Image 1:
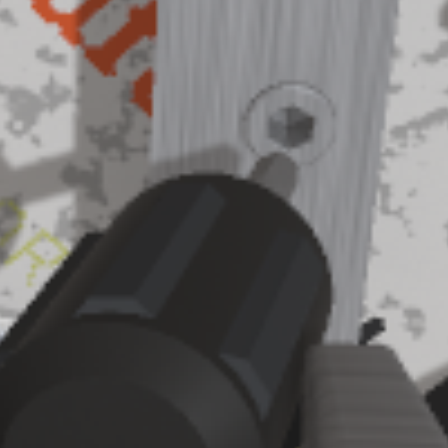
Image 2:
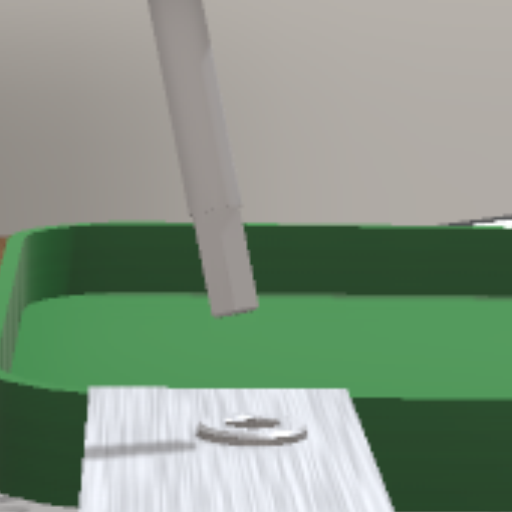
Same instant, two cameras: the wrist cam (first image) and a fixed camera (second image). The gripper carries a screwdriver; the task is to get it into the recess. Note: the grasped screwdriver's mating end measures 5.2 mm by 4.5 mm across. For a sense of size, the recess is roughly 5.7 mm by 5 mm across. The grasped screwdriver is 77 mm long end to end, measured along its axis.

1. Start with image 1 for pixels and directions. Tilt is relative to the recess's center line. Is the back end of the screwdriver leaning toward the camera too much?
Yes

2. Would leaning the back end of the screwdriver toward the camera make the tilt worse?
Yes

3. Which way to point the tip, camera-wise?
Toward the camera.

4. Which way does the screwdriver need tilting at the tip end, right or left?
Left

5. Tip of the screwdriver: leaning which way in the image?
Right

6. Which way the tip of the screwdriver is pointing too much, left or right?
It points too much to the right.

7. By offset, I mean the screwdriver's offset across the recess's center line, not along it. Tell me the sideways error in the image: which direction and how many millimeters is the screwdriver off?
Left, 1.8 mm
